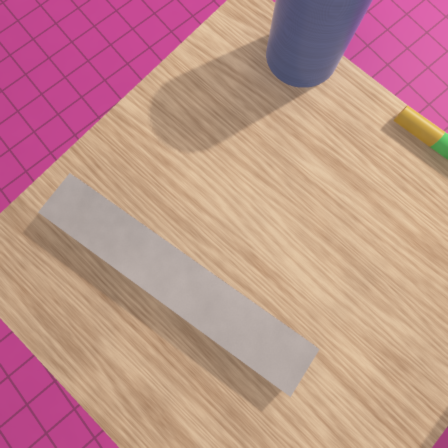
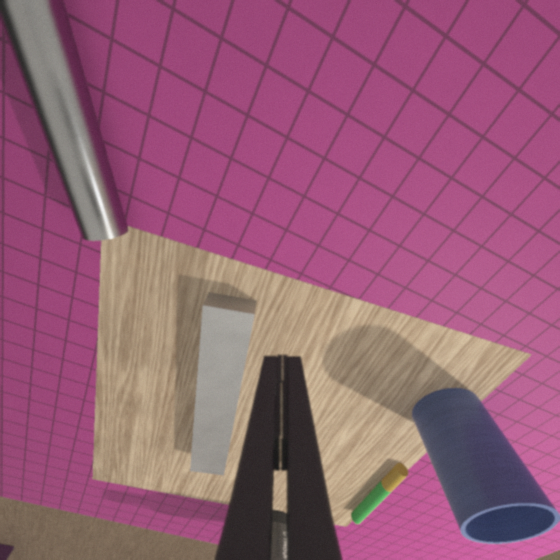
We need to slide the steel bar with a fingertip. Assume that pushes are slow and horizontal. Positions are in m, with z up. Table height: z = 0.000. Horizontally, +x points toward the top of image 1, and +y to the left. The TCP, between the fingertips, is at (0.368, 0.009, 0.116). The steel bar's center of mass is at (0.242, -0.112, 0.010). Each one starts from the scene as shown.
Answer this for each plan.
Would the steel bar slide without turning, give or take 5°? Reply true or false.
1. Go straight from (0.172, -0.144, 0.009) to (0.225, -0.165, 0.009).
false
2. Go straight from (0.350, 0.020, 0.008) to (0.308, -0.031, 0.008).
true
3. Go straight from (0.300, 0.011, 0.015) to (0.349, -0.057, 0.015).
false
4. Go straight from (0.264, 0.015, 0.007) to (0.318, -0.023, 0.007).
false
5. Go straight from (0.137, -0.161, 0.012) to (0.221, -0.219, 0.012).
false
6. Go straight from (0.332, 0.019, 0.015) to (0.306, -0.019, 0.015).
true
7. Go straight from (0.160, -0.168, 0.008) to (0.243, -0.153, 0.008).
false
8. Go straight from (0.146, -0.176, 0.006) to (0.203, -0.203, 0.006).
false
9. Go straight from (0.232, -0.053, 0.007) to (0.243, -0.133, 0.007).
true
